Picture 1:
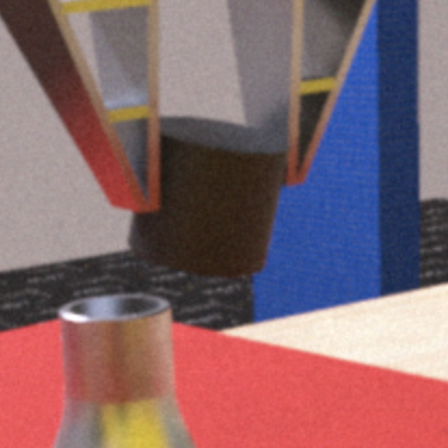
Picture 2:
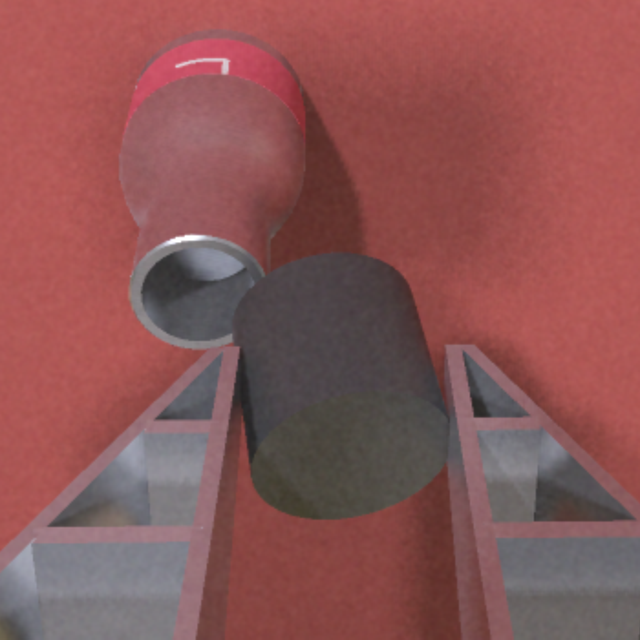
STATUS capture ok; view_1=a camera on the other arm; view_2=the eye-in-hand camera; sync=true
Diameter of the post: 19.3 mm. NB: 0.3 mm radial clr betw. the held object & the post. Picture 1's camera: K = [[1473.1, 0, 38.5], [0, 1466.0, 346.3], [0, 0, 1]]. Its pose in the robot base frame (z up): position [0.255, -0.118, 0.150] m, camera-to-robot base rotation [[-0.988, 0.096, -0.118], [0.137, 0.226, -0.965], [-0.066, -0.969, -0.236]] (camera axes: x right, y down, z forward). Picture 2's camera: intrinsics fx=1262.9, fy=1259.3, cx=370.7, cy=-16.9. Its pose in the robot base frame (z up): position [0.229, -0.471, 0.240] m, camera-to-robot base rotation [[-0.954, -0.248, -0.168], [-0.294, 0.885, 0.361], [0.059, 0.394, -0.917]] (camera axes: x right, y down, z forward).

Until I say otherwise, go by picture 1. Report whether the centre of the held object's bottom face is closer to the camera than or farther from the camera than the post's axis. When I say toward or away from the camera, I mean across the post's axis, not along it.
farther
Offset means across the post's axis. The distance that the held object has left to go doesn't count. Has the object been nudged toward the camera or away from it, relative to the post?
Away from it
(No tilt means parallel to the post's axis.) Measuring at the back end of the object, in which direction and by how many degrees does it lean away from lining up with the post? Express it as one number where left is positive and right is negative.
-12°
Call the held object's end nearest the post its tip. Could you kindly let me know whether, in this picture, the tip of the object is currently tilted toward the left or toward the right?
The tip is tilted toward the left.
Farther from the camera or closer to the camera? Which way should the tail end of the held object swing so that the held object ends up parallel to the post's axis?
farther
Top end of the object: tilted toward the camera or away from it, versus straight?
Toward
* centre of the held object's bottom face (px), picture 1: [195, 254]
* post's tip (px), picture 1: [114, 306]
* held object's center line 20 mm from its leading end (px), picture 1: [216, 144]
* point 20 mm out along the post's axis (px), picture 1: [108, 191]
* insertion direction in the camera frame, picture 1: [0.07, 0.97, 0.24]
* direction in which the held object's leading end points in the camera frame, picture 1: [-0.14, 0.93, 0.35]
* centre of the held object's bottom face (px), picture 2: [323, 316]
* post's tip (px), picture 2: [199, 295]
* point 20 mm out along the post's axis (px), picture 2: [188, 395]
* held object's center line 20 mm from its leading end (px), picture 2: [350, 444]
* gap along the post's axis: 6.7 mm
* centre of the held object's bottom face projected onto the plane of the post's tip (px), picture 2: [322, 285]
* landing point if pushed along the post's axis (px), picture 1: [197, 291]
